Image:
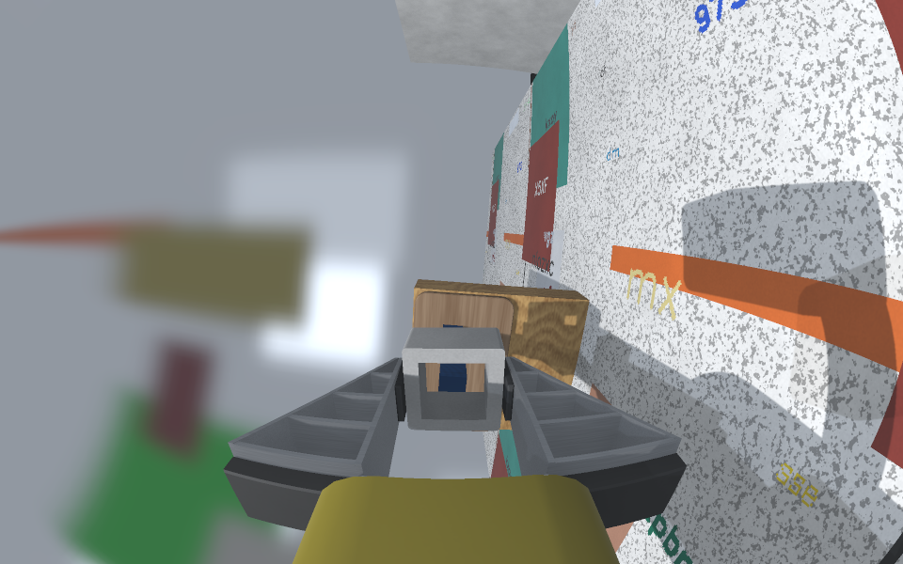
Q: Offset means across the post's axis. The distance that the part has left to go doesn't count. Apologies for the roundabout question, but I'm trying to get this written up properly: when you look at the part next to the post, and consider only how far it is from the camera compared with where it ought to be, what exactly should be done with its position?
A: Move it farther from the camera

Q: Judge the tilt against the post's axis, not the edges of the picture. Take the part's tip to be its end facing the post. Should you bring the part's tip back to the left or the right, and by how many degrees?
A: The left, 2°

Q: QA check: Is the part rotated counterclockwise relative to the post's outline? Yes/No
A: Yes

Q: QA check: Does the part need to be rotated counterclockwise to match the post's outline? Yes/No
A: No

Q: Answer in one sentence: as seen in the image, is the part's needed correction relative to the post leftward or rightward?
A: Its needed correction is leftward.
